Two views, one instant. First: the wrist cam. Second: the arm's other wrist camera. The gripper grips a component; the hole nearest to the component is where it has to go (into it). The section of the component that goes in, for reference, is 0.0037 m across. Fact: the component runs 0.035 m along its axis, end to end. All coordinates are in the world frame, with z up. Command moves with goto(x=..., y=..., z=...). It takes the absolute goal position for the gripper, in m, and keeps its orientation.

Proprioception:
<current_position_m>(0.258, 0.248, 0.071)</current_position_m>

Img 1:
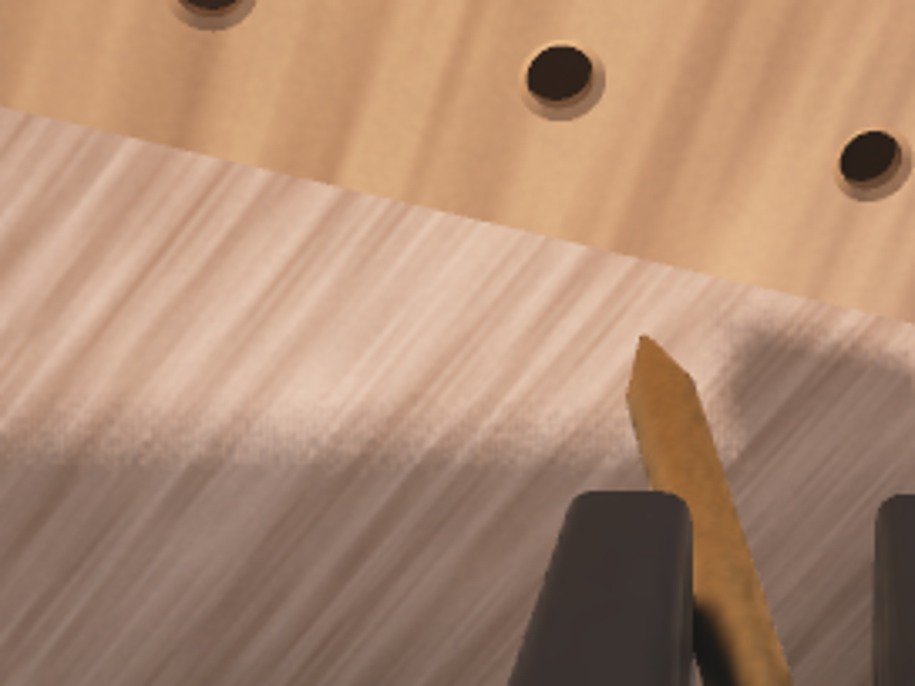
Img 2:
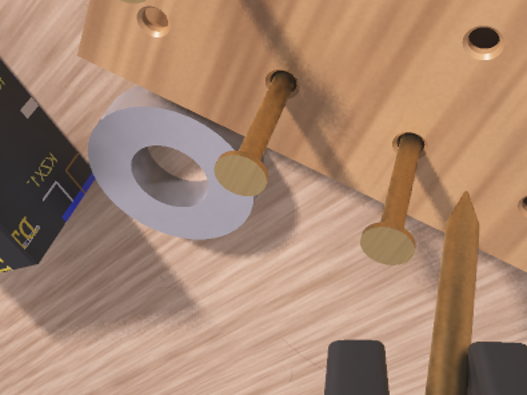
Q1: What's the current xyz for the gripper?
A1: (0.258, 0.248, 0.071)
